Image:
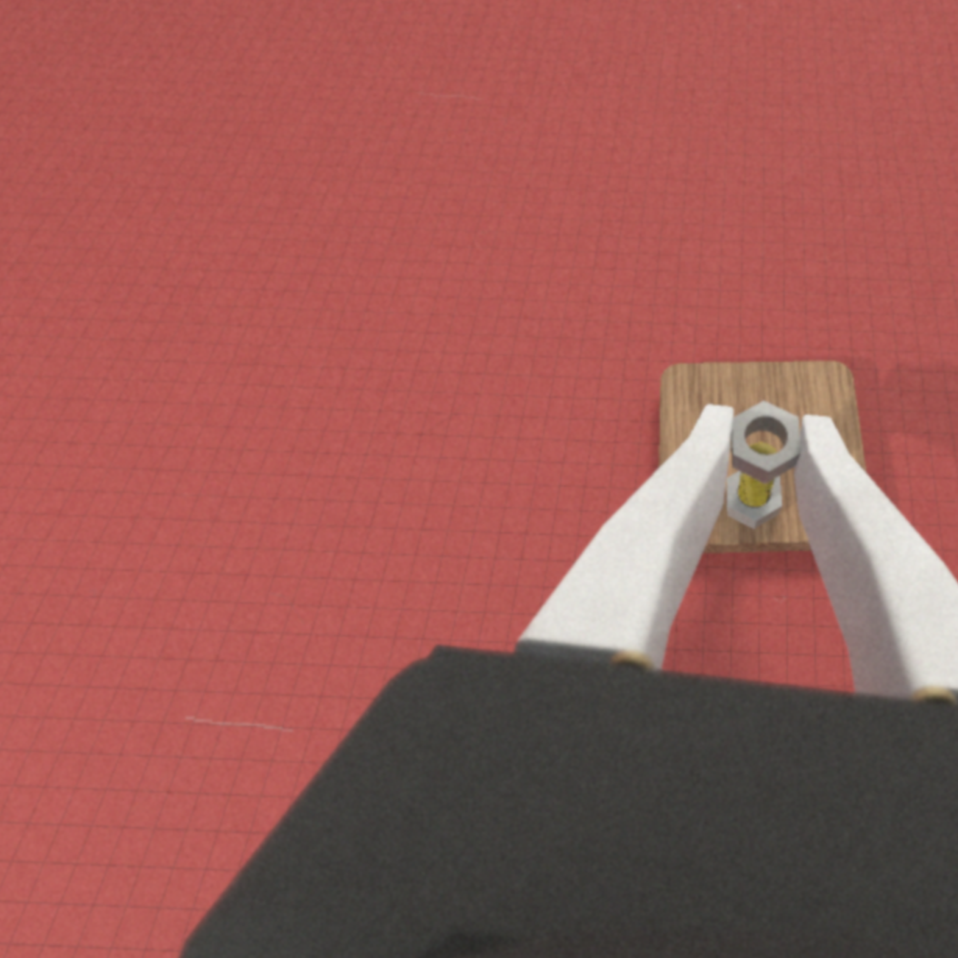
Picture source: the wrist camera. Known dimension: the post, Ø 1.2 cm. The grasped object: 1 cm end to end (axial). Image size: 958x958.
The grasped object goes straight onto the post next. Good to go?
Yes. It's lined up and straight, so guide it straight on.

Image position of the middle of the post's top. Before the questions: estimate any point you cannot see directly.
(761, 458)

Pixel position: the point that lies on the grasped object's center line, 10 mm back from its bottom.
(766, 435)

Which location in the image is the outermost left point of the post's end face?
(743, 455)

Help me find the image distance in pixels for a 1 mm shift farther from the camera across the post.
2.9

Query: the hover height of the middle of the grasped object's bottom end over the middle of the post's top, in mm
6.9 mm

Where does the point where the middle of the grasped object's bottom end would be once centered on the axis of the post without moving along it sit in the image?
(763, 449)

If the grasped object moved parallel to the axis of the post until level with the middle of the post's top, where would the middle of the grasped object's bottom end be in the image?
(761, 458)
